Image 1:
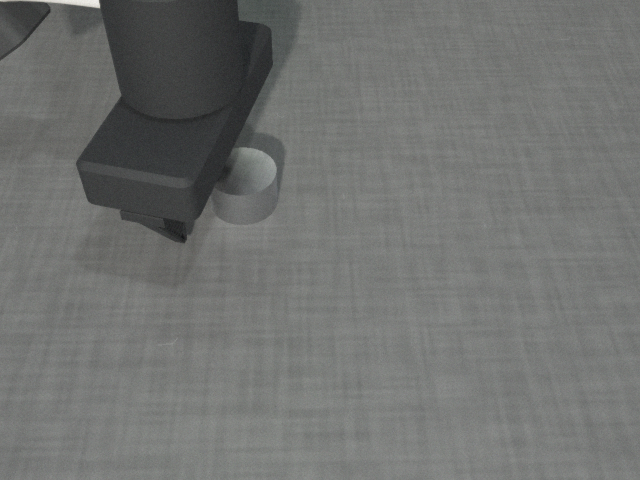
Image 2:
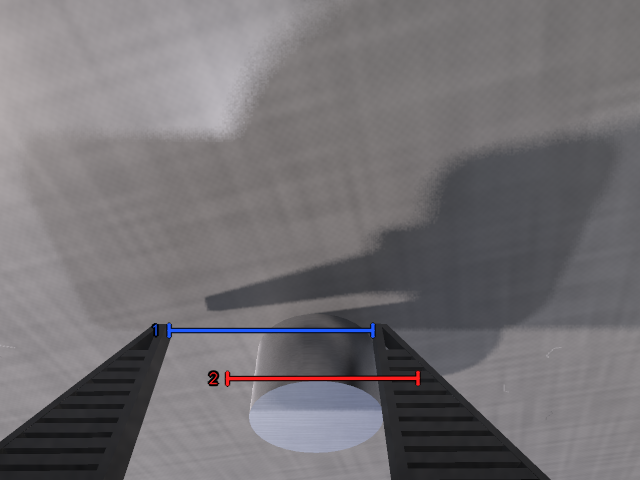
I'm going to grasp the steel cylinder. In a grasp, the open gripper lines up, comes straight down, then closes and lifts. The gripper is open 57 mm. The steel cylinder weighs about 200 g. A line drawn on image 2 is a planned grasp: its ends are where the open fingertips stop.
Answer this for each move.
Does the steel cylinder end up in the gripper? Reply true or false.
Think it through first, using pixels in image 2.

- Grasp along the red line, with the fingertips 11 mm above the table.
Open fingertips: (227, 378) and (417, 378)
Way in: clear.
The fingers overlap it by 11 mm from their tips.
Width at the pads: 37 mm
Once gripped, the pads press on it head-on.
Weight: about 200 g
Center of mass: (316, 384), 3 mm horizontally from the middle of where it's gripped
The pads can hold that.
Answer: true
